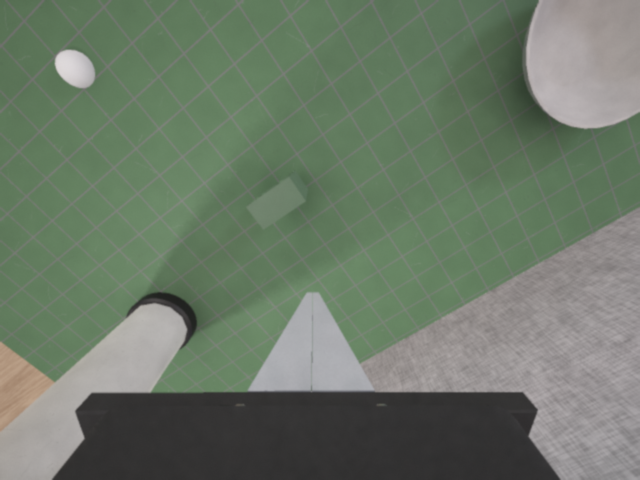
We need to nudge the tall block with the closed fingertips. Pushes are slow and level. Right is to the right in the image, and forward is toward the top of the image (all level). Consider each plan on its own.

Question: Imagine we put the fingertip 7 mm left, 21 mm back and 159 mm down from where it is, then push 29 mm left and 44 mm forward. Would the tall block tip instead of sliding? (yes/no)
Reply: yes

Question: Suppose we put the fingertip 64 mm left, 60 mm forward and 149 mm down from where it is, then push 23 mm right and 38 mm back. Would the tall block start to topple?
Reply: Yes

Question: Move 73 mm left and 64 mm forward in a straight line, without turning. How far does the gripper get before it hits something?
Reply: All the way
